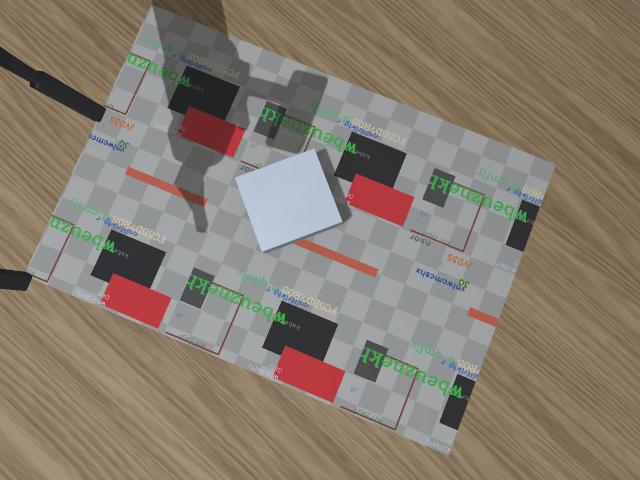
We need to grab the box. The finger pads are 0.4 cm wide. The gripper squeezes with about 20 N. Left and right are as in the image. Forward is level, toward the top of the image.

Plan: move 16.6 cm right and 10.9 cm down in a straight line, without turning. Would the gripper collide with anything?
No.
